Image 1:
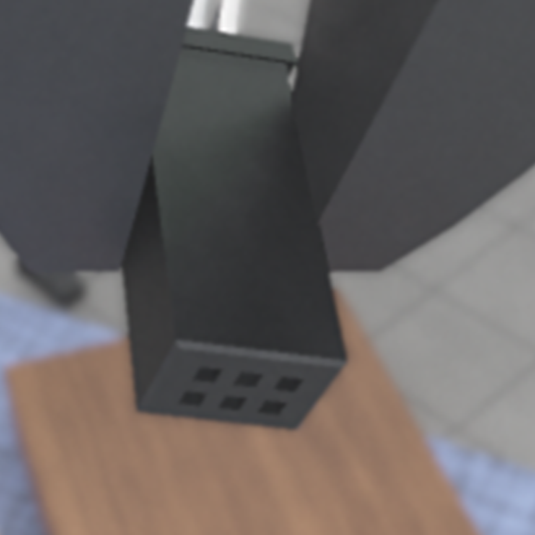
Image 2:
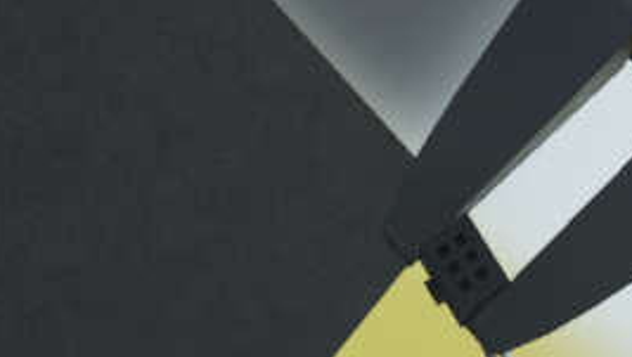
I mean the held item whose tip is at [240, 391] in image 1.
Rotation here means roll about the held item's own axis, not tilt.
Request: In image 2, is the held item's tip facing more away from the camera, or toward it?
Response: toward
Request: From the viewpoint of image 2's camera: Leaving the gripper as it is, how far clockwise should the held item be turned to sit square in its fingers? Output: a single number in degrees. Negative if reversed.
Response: -11
